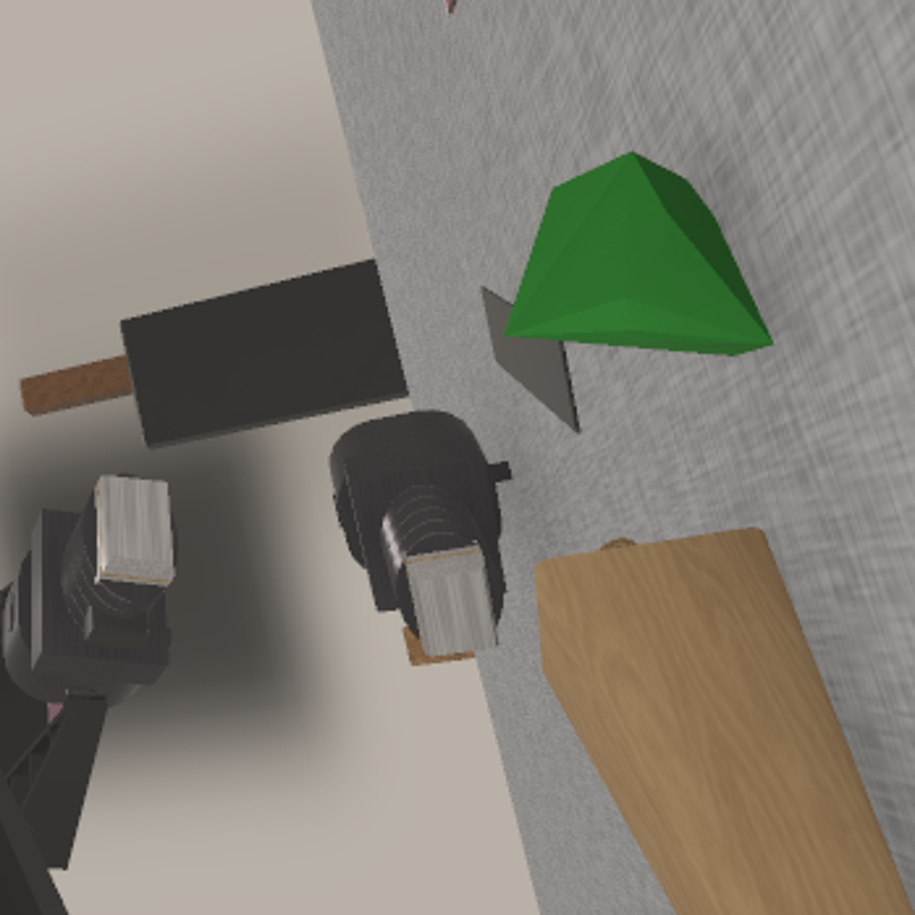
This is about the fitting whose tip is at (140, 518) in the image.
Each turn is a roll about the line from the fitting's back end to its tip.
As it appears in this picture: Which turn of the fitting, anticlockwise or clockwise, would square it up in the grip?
Anticlockwise
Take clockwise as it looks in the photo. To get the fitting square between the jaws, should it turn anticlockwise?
Yes
